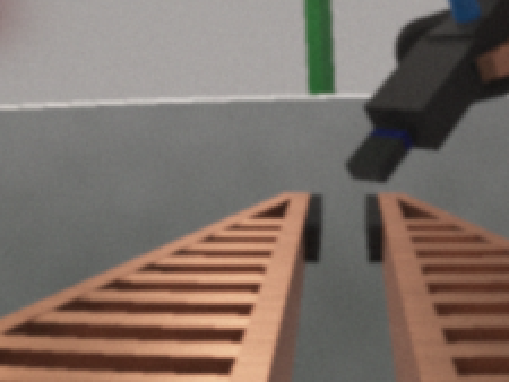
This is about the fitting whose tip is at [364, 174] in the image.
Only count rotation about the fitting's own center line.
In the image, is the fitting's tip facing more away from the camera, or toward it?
toward
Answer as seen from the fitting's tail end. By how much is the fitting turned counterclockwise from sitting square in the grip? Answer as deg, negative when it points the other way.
9
